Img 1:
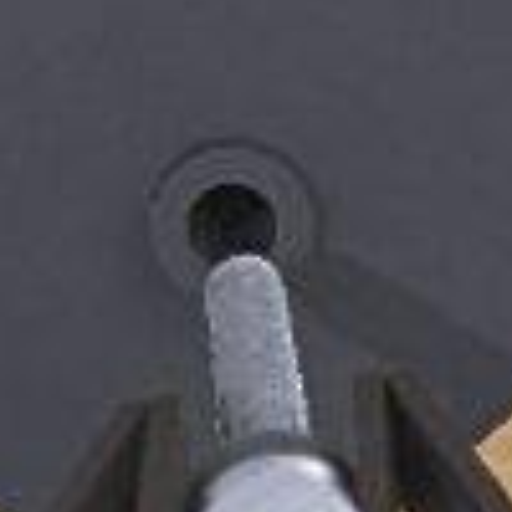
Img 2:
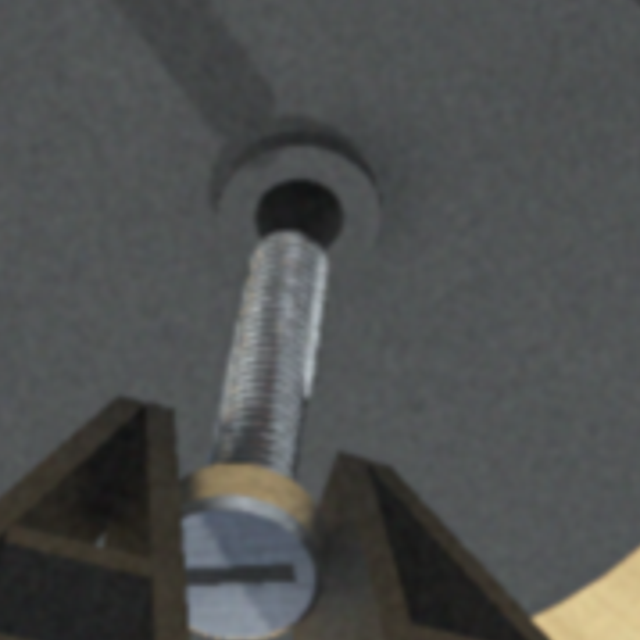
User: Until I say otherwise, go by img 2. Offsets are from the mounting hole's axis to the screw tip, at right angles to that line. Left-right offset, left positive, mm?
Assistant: 1 mm

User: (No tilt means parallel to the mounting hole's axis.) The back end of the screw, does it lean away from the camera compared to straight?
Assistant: No

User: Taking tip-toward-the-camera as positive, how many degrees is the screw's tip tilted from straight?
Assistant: -2 degrees

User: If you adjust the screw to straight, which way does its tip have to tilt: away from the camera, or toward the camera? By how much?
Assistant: Toward the camera, 2 degrees

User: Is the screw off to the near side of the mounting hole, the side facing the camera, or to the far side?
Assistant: near

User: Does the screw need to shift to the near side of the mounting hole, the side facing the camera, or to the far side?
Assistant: far

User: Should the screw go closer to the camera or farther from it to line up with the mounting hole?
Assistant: Farther

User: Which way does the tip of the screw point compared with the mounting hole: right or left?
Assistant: Right

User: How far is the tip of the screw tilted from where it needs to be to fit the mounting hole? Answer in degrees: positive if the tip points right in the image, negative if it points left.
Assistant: +5°

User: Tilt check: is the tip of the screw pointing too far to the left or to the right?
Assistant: right
